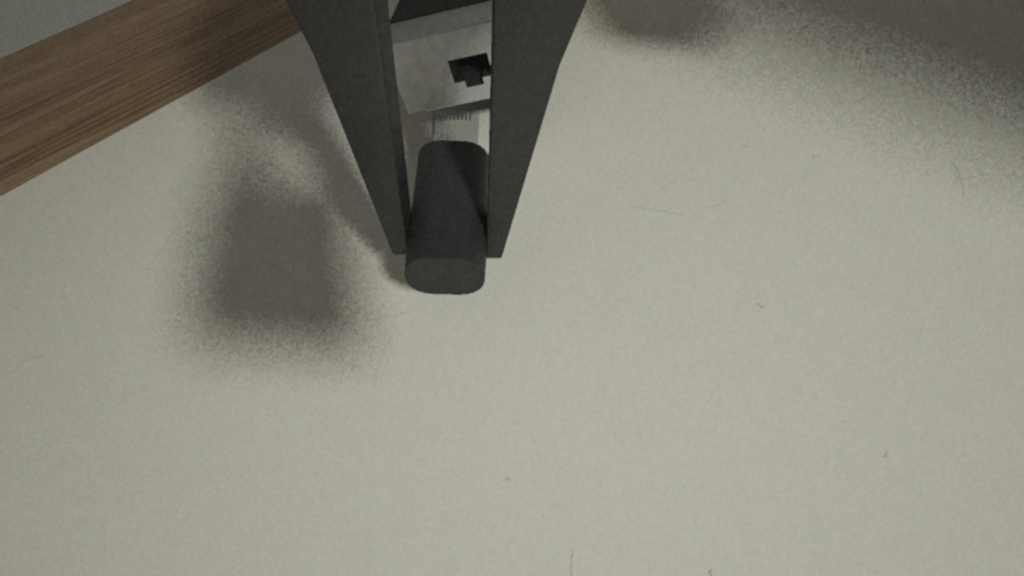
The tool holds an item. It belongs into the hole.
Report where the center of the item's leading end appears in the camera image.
(457, 119)

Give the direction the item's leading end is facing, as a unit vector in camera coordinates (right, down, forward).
[0.00, -0.81, 0.58]

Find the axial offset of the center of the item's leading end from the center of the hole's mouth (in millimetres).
32.9

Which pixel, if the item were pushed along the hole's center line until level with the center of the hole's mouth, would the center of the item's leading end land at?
(467, 64)

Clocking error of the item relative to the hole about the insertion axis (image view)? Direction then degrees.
CW 16 deg

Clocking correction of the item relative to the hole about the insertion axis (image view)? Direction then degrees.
CCW 16 deg

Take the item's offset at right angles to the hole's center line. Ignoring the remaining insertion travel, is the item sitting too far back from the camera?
No.

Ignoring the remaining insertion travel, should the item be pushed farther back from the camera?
Yes.

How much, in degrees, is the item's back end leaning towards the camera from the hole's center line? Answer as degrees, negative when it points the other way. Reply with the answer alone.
-9

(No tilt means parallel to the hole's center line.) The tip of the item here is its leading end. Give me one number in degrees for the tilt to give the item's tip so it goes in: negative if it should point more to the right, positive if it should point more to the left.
-4°
